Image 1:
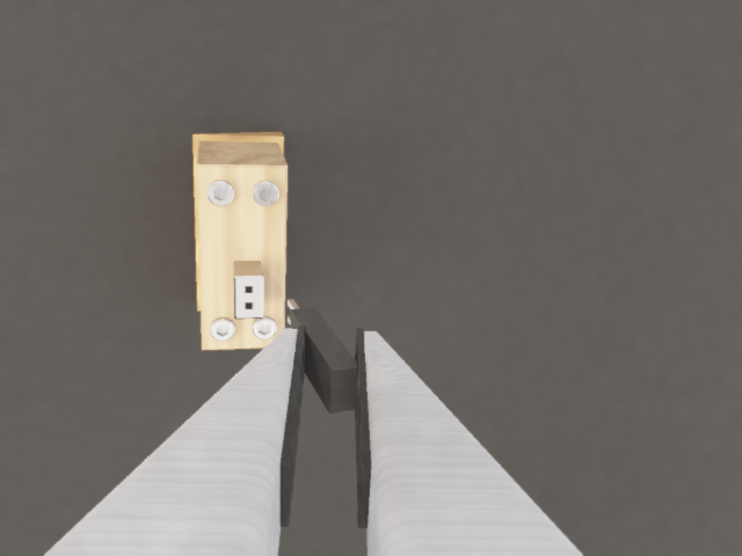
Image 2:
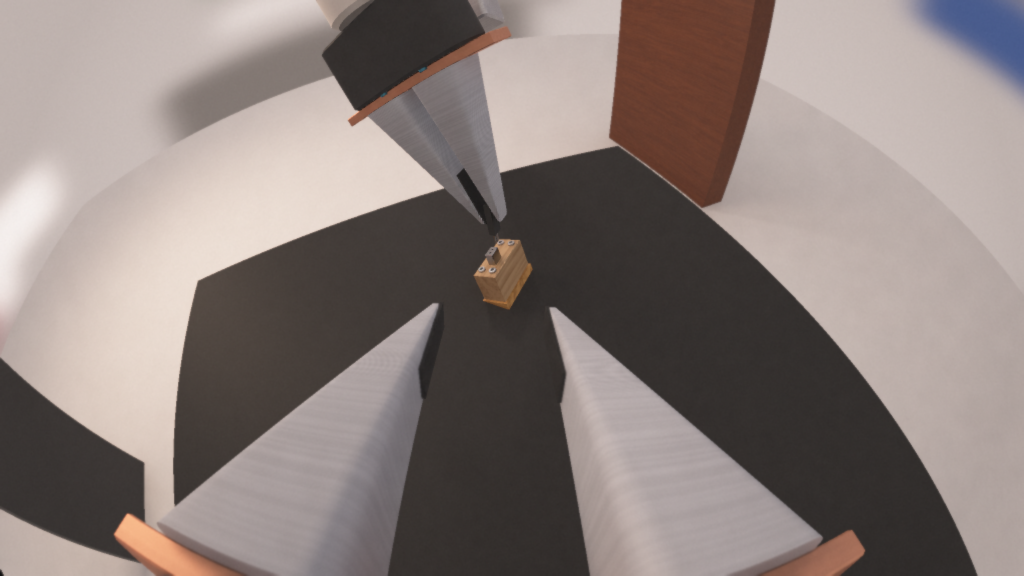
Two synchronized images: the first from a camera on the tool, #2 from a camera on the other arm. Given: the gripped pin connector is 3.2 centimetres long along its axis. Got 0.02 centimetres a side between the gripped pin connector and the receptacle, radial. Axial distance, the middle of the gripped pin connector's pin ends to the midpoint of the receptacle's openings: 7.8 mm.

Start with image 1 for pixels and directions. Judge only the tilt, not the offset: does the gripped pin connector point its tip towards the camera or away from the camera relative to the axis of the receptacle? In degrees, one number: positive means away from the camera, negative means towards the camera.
-1.2
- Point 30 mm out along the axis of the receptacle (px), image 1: x=257, y=371
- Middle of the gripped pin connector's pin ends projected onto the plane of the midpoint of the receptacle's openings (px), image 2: x=500, y=250
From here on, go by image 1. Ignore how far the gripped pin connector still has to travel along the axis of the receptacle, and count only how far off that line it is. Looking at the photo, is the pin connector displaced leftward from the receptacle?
No
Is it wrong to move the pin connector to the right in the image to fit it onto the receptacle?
Yes
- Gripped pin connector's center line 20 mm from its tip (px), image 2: x=492, y=217
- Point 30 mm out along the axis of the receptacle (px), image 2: x=476, y=215
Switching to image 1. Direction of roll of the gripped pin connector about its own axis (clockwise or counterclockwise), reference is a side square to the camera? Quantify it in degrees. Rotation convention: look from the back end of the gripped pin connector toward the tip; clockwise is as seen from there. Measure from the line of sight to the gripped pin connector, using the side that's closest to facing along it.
Clockwise, 31.3°
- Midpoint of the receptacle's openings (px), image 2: x=491, y=250
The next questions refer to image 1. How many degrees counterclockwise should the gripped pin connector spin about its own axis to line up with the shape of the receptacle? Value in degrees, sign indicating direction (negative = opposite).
-0.7
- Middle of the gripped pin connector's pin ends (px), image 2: x=497, y=241
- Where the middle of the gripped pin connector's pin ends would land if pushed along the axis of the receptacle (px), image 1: x=286, y=294
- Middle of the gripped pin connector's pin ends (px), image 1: x=290, y=310
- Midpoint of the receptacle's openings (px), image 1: x=248, y=298
